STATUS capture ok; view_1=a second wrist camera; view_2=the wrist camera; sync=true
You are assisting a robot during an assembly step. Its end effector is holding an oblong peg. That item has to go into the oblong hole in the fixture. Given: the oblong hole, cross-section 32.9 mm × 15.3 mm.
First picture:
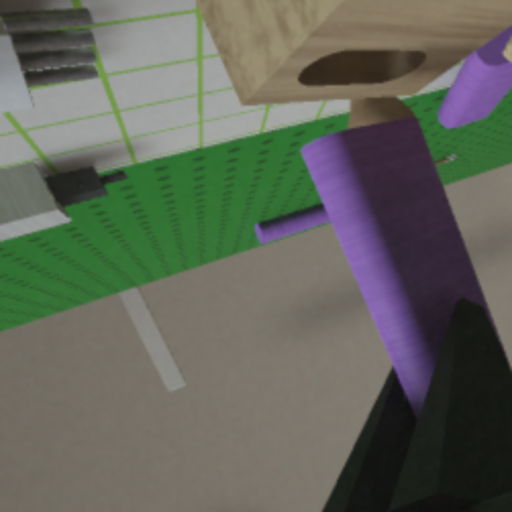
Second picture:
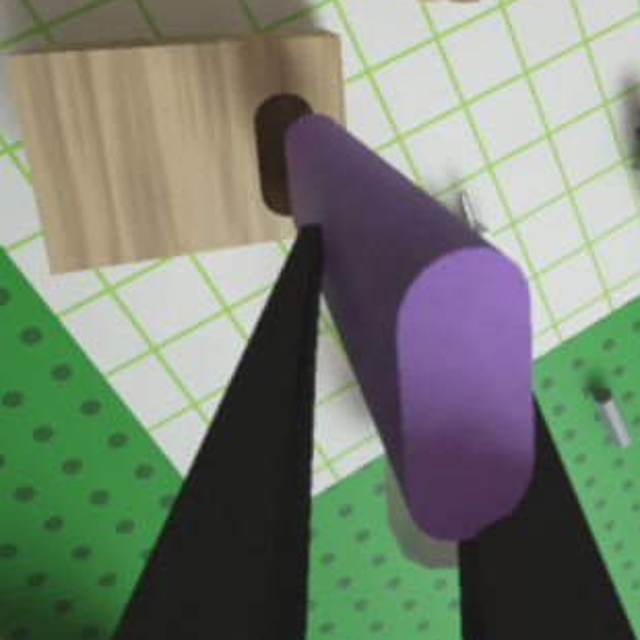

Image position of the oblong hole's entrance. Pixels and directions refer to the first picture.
[366, 68]

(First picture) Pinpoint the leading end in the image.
[362, 133]

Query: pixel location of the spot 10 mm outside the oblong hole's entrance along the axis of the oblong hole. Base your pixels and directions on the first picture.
[384, 114]

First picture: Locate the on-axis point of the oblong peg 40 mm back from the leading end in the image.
[429, 299]

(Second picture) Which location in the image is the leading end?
[318, 178]

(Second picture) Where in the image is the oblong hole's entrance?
[288, 156]

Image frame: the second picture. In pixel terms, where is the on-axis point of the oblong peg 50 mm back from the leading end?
[374, 260]

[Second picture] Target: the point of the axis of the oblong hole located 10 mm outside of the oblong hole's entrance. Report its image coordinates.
[291, 168]

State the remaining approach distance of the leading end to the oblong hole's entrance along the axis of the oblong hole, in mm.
11.7 mm

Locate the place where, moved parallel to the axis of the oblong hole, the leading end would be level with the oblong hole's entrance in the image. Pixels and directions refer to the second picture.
[312, 164]

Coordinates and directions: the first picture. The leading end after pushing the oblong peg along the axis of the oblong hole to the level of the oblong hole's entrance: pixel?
[341, 81]

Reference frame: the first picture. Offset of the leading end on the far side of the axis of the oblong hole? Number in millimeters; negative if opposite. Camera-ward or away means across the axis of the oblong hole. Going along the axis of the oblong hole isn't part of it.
2.3

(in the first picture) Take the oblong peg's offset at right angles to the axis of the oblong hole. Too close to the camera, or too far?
Too far.

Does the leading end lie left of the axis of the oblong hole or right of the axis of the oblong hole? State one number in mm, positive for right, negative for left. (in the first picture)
-6.1

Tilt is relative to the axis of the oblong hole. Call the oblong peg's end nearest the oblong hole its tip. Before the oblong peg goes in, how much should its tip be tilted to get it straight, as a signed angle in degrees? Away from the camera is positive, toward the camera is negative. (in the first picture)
+4°

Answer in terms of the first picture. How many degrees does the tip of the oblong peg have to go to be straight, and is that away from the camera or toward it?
4°, away from the camera

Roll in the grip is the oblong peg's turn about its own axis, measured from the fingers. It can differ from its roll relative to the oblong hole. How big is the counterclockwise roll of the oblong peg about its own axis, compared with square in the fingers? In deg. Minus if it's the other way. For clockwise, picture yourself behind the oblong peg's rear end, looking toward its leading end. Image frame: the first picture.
3

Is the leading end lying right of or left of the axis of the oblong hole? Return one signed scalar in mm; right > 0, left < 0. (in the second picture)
5.2

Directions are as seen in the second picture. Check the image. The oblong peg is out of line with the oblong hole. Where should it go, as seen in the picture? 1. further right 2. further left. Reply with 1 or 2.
2

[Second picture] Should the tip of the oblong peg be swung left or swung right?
It should be swung right.

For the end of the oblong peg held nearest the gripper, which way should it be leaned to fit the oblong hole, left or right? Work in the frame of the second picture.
left
